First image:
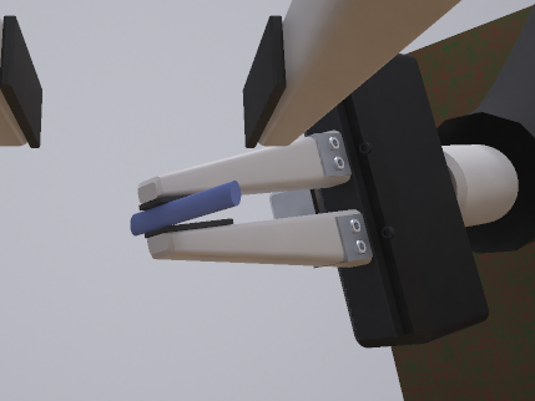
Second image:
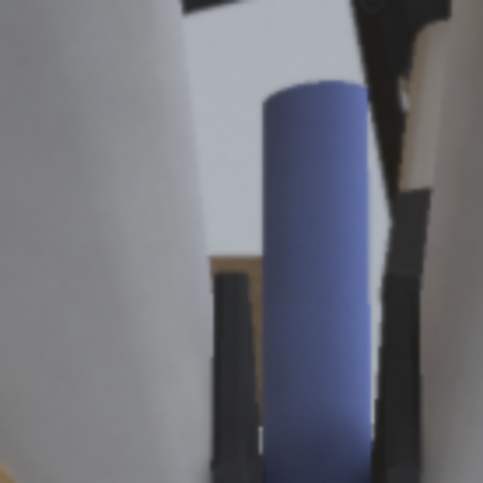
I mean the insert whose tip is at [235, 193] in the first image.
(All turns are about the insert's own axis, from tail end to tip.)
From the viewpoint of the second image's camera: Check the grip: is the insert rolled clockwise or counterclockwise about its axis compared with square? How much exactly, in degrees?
Counterclockwise, 17.4°

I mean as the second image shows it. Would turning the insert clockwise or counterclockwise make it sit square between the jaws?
Clockwise

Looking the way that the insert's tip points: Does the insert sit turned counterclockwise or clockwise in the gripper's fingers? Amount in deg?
Counterclockwise, 17.4°

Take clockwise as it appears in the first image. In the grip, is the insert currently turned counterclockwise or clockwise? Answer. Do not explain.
Clockwise
